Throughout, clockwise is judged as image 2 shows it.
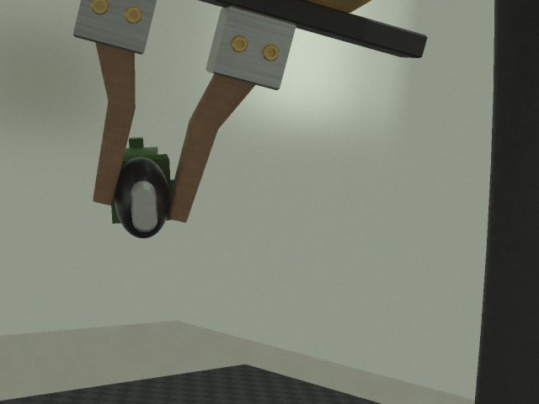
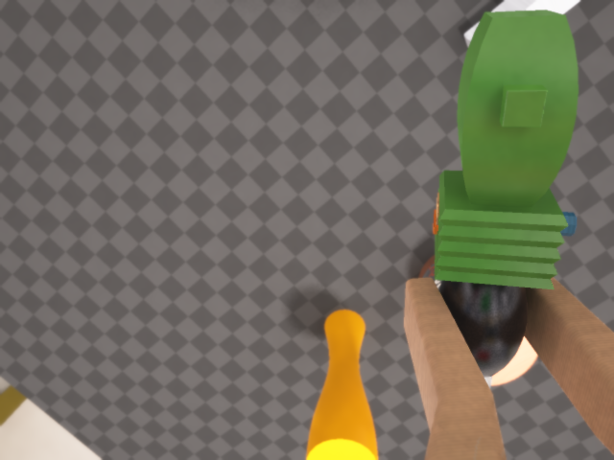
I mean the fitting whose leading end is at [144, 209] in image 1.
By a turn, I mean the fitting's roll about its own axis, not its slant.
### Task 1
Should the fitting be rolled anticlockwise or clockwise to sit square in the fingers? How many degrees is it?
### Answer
Anticlockwise, 16.7°
